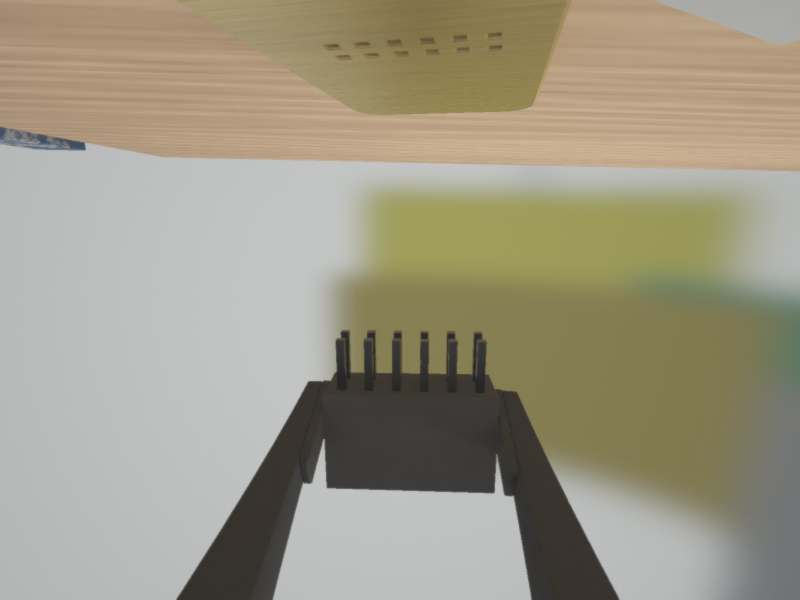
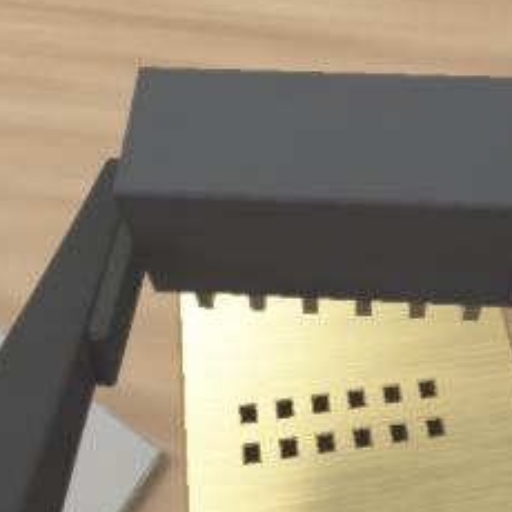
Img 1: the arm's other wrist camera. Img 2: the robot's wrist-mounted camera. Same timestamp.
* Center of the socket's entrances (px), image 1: (413, 47)
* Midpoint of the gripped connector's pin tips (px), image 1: (410, 335)
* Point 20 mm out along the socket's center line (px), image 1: (410, 178)
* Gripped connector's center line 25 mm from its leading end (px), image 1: (410, 456)
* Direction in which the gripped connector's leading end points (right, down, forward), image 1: [0.00, -0.98, -0.21]
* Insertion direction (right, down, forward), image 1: [0.02, -0.97, -0.23]
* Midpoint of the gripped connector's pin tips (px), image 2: (338, 281)
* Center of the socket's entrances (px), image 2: (341, 420)
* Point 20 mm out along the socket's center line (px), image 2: (343, 372)
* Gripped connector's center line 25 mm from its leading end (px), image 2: (333, 157)
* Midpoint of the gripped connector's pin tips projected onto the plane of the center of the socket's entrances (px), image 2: (334, 421)
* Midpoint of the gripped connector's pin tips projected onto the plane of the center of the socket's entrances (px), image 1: (418, 47)
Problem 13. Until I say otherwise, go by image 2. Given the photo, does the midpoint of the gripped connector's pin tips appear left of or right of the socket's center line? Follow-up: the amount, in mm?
Left, 1 mm
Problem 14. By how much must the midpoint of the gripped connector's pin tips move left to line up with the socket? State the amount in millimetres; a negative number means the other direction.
-1
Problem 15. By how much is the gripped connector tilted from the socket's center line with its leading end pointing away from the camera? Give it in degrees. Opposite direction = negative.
1
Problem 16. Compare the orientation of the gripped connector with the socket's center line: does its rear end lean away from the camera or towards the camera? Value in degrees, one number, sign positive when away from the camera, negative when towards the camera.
-1
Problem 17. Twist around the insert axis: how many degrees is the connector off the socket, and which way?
11°, clockwise
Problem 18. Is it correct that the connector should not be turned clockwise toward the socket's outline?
Yes
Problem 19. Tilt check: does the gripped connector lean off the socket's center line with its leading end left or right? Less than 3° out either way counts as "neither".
neither
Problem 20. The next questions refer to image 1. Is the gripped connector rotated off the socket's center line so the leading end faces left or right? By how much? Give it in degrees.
Left, 1°
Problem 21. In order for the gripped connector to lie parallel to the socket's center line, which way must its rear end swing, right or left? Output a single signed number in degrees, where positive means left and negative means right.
1
